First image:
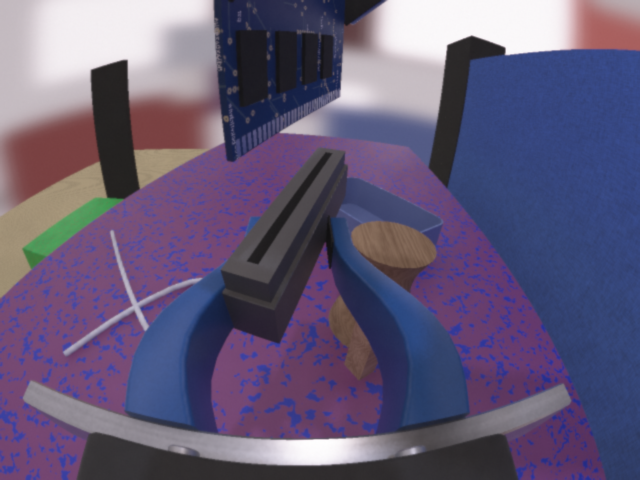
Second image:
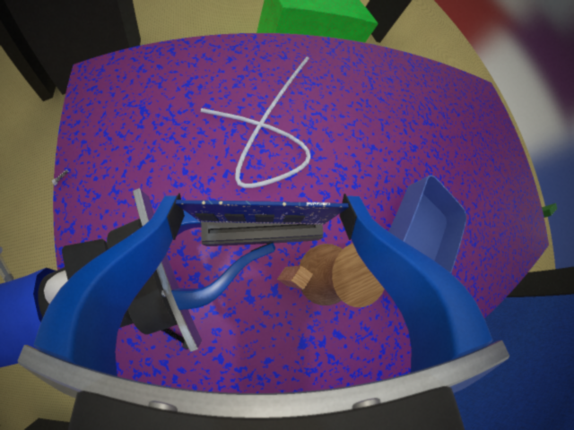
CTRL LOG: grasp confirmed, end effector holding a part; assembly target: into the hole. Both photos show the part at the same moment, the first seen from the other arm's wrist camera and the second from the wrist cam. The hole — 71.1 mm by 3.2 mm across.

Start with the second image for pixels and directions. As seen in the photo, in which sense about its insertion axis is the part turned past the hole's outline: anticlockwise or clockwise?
clockwise
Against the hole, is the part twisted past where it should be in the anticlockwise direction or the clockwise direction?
clockwise
